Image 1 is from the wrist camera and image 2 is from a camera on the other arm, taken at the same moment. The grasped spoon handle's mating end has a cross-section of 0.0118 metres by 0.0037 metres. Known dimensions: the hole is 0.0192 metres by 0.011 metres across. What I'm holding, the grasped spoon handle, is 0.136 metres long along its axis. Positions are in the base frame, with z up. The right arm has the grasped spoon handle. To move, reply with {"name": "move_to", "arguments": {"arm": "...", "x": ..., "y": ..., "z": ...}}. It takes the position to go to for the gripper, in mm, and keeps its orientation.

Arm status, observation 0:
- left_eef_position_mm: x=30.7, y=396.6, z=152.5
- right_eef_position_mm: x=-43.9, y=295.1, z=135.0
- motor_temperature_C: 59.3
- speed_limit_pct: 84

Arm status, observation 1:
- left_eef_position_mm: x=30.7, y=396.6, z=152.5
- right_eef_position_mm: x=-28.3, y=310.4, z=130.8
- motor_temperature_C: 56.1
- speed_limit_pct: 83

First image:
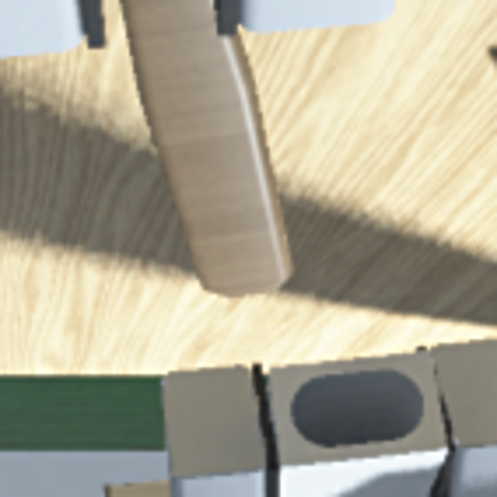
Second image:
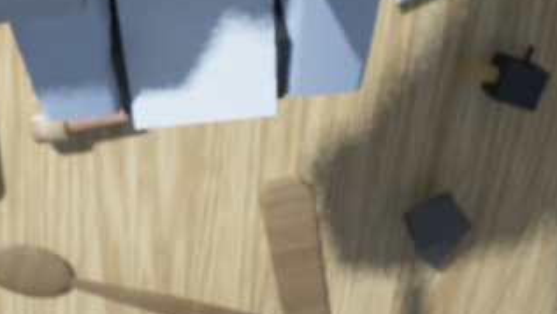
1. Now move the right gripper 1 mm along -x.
{"name": "move_to", "arguments": {"arm": "right", "x": -29.3, "y": 310.4, "z": 130.8}}
